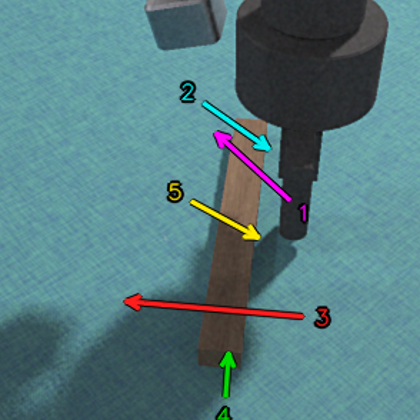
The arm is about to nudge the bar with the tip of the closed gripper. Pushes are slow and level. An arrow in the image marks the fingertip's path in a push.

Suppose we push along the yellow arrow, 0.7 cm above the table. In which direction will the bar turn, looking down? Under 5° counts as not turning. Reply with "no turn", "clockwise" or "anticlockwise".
no turn
